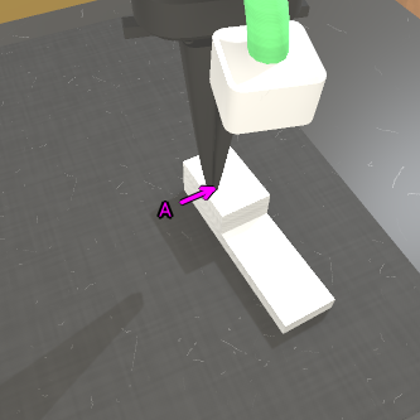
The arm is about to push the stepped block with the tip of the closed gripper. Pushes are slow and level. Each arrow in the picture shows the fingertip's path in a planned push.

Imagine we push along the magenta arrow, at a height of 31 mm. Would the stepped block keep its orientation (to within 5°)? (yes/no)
no
